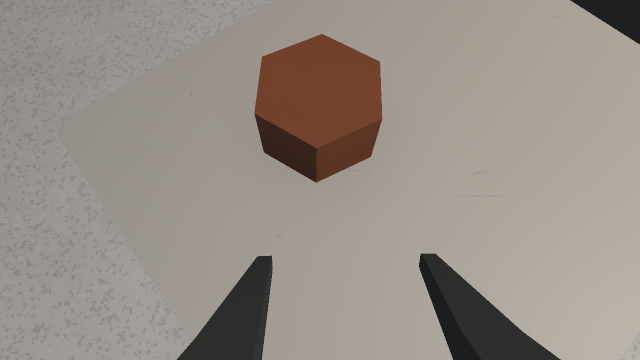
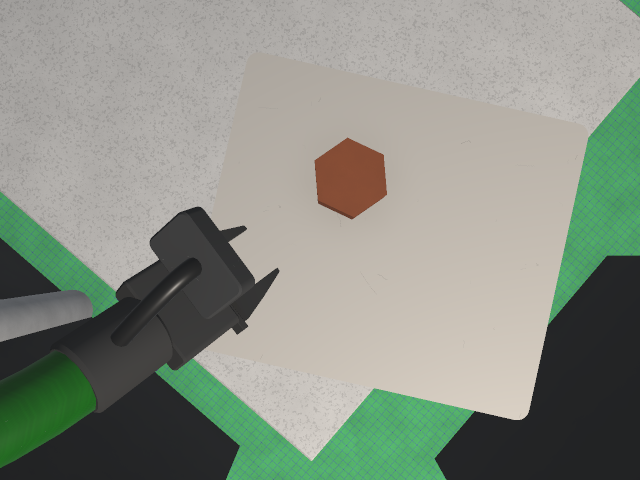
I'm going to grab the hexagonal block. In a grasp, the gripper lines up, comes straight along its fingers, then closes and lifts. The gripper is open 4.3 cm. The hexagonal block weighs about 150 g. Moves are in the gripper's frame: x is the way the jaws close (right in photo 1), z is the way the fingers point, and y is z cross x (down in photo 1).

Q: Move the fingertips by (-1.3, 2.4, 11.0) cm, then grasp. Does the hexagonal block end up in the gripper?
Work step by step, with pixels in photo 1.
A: Open fingertips: (270, 178) and (343, 177)
Their height above the table: 0.7 cm
Way in: clear.
The fingers overlap it by 0.1 cm from their tips.
They only catch its edge, so the first finger pushes it aside.
Answer: No
